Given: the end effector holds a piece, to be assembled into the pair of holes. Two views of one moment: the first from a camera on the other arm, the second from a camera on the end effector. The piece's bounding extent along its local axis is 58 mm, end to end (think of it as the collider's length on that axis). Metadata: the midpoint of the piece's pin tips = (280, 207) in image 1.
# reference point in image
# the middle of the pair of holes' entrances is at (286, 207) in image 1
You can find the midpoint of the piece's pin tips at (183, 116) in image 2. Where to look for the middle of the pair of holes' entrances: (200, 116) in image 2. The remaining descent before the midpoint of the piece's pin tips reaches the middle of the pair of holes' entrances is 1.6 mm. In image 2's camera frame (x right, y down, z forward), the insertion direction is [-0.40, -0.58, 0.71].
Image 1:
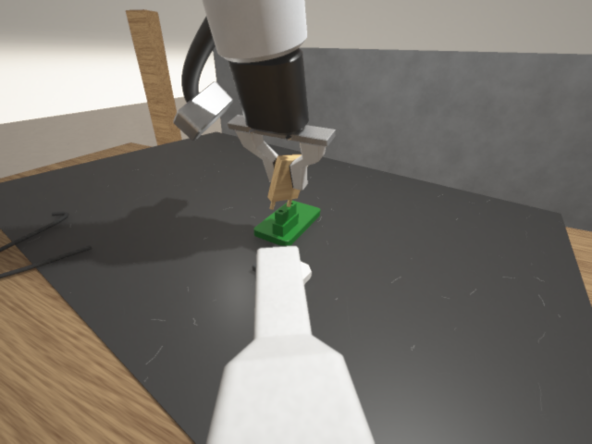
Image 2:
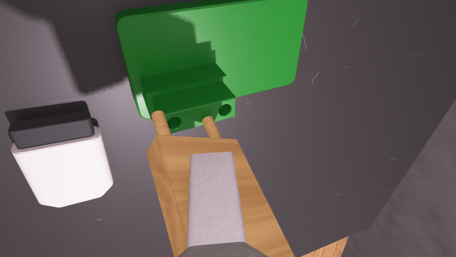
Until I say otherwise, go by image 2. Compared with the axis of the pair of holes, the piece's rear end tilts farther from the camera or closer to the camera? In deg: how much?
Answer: Farther, 14.1 degrees
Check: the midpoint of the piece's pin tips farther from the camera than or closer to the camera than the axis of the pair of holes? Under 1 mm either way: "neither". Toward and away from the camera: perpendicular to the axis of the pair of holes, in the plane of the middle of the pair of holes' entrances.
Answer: Closer
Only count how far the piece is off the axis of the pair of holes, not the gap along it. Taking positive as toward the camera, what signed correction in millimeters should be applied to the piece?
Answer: -5.2 mm
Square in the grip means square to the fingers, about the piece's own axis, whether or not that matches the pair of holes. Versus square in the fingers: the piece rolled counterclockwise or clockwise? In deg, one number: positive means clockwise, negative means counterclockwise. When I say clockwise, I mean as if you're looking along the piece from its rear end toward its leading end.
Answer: 28.3
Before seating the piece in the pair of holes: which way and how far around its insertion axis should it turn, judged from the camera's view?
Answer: counterclockwise 28.2°
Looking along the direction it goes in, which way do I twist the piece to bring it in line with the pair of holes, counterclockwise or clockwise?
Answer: Twist it 28.2° counterclockwise.
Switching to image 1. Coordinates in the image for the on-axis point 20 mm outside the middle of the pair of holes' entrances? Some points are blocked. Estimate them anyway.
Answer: (286, 189)
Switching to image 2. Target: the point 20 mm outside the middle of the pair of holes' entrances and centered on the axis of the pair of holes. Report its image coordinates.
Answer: (220, 151)
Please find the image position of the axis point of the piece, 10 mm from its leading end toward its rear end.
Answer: (192, 138)
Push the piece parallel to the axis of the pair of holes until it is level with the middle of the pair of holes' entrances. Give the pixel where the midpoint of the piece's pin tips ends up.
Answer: (182, 113)
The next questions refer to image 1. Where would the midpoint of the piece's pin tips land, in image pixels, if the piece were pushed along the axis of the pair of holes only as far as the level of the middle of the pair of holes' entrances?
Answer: (280, 208)
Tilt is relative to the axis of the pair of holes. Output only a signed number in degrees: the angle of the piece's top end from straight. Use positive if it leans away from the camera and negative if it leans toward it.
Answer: -8.6
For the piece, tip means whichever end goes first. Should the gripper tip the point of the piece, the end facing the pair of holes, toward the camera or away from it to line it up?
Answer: Toward the camera
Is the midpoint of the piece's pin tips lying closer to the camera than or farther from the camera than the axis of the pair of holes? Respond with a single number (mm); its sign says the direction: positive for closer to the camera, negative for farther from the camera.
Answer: 4.0
